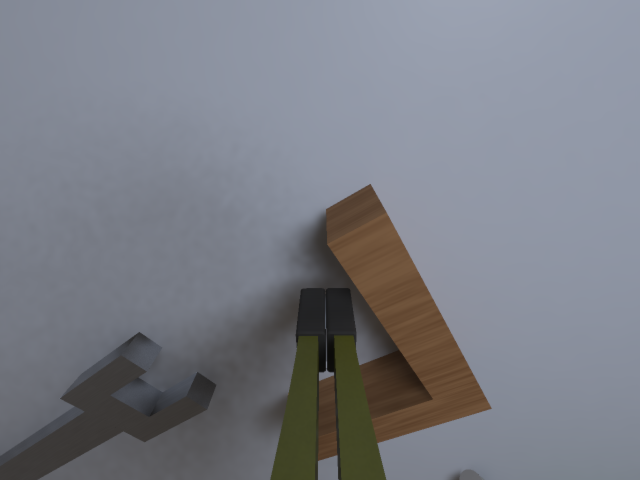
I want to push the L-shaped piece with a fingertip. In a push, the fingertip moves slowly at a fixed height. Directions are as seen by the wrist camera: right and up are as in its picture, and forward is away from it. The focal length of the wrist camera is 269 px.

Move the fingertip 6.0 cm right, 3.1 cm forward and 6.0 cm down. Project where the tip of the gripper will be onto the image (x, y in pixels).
(441, 410)

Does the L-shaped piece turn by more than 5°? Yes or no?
No
